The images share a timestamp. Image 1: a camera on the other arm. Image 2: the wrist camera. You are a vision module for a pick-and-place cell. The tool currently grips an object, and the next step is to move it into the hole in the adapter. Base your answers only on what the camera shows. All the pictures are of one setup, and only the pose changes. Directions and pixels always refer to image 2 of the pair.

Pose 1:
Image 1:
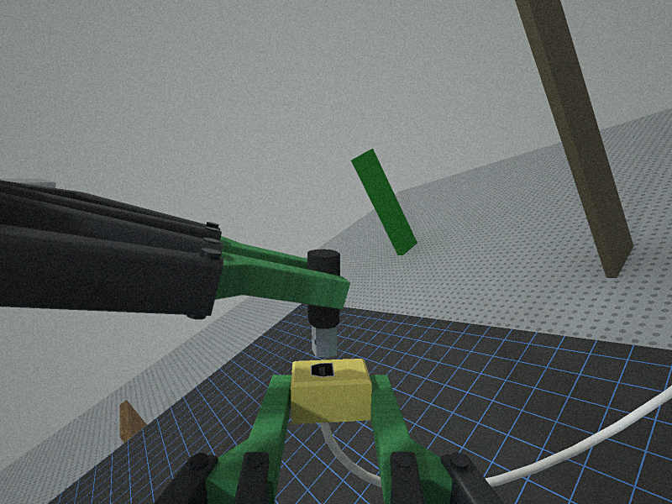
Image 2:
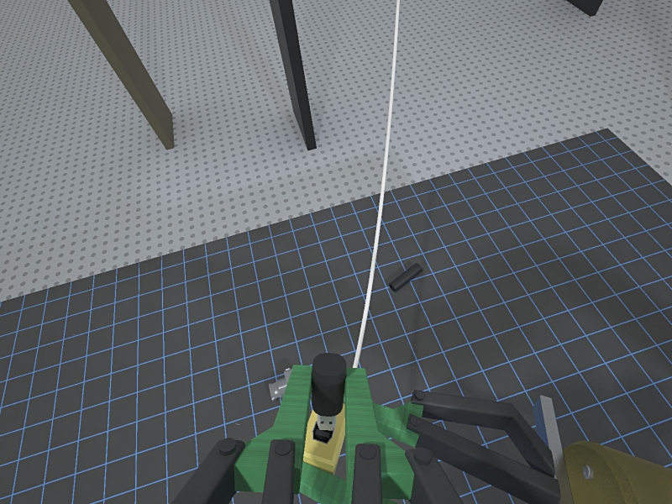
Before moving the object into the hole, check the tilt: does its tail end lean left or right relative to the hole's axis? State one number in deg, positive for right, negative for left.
0
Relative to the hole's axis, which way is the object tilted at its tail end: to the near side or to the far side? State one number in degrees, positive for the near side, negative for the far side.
0
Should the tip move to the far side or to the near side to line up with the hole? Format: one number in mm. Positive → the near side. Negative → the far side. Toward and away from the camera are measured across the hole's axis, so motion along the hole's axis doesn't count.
0.1
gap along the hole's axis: 7.8 mm

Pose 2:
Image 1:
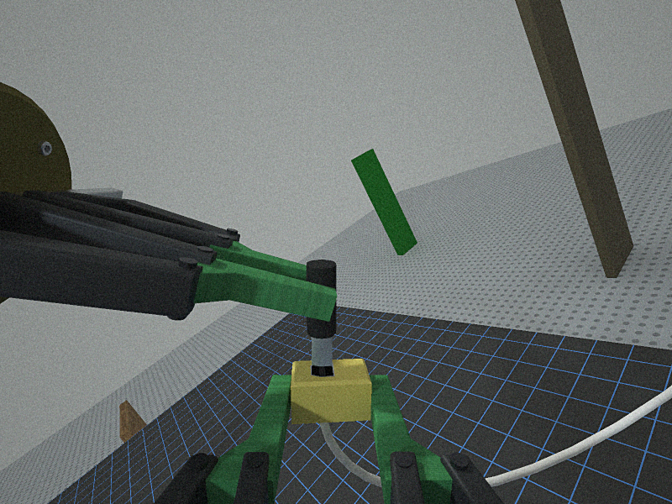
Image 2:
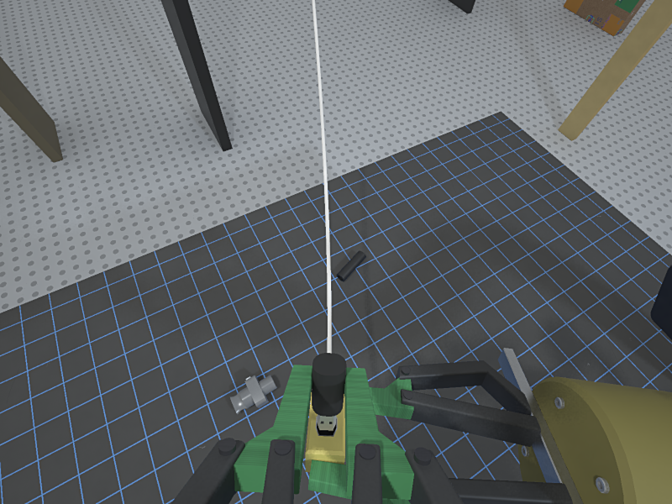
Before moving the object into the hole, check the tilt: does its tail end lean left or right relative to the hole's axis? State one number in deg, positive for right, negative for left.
0
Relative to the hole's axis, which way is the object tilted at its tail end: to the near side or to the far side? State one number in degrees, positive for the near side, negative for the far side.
0
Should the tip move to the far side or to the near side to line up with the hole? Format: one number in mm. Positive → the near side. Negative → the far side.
-0.3
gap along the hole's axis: 3.6 mm

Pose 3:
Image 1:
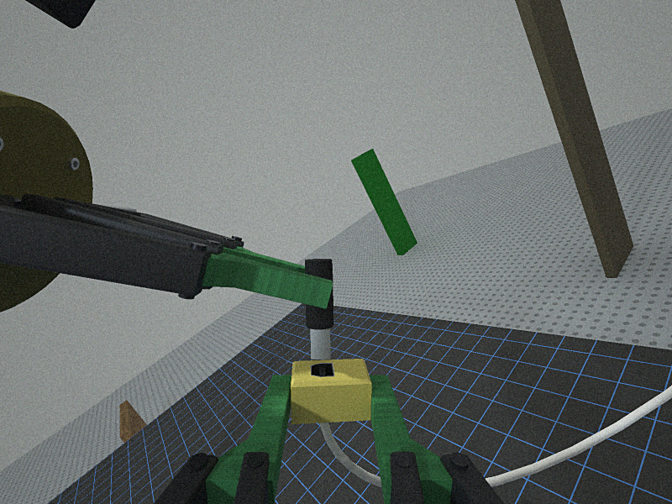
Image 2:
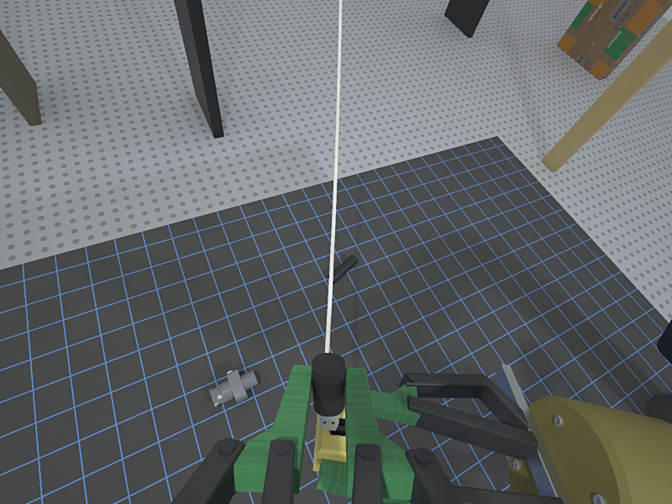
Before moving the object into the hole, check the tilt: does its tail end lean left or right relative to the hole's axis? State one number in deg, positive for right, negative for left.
-10
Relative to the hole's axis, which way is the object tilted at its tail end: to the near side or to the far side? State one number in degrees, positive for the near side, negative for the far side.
3
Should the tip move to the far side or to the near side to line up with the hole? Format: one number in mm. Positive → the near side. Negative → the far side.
-1.5
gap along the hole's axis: 3.1 mm

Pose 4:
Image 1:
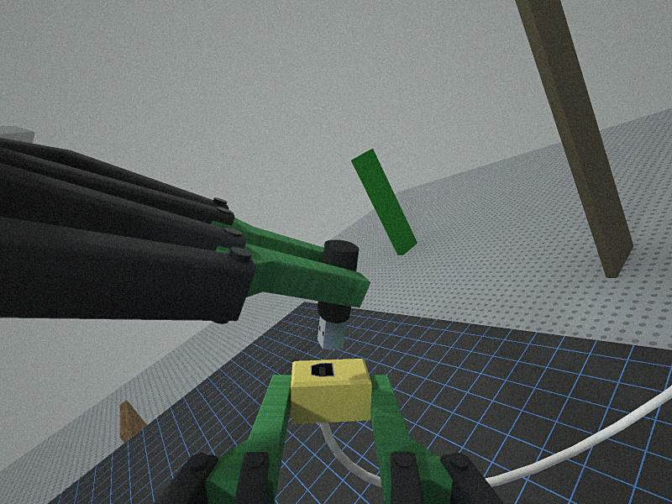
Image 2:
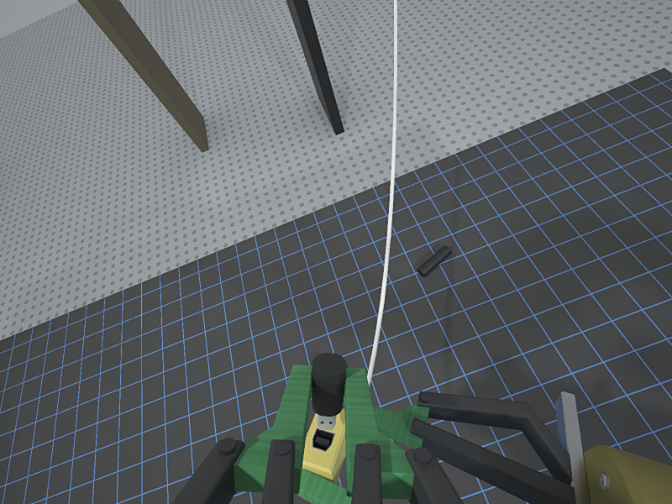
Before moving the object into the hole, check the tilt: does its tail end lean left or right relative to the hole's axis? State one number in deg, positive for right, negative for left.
9
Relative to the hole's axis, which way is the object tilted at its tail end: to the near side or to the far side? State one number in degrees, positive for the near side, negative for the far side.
-1
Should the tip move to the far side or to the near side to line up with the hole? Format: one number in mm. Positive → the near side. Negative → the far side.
0.7
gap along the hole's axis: 11.9 mm
